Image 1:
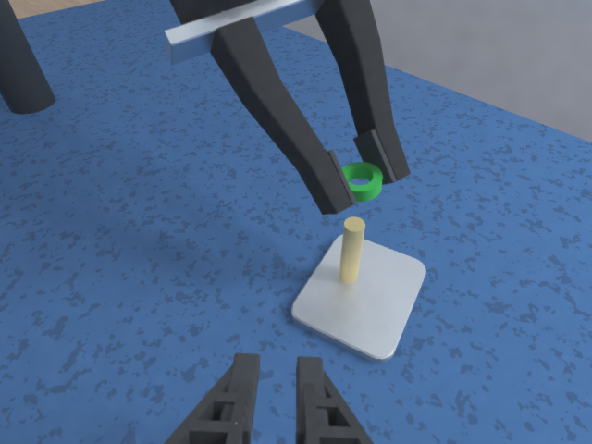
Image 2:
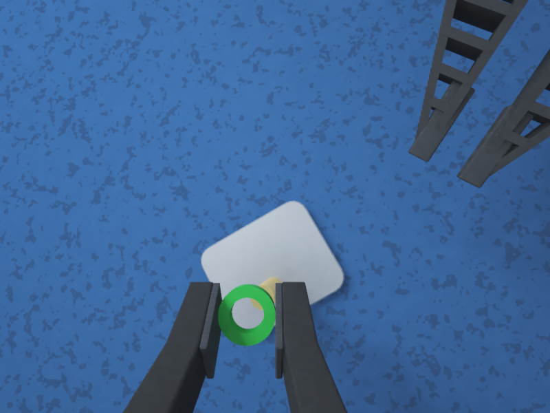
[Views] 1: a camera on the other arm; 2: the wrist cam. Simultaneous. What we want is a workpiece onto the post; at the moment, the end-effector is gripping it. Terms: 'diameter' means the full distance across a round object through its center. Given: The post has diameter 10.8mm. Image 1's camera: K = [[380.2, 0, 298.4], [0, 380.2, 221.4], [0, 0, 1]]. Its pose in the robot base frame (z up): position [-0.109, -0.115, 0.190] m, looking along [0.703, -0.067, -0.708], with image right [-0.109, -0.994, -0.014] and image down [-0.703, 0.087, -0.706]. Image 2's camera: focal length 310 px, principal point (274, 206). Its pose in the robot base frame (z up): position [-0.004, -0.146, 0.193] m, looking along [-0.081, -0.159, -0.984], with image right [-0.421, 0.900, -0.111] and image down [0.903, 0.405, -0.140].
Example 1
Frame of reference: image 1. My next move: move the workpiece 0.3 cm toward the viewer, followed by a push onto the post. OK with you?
No. Tilt the workpiece's back end 5° to the right and 4° away from the viewer, pivoting on its leading end. Then make that move, and push it straight on.
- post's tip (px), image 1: (354, 224)
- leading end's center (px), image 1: (359, 187)
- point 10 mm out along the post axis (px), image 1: (356, 209)
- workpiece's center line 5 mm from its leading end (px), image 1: (359, 179)
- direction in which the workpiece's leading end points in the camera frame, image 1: [0.11, 0.66, 0.74]
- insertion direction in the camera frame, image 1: [0.01, 0.71, 0.71]
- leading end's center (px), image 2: (248, 311)
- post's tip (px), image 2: (262, 297)
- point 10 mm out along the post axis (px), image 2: (258, 301)
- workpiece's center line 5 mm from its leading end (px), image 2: (247, 314)
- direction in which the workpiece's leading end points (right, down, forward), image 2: [0.00, 0.14, 0.99]
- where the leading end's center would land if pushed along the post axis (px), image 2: (258, 302)
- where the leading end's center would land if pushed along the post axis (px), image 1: (355, 220)
